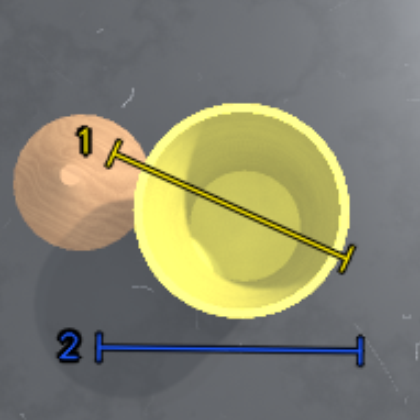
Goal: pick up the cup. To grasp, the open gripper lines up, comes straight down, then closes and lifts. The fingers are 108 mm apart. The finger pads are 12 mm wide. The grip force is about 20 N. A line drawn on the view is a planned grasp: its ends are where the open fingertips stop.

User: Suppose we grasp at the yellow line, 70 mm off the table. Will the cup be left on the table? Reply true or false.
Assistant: false
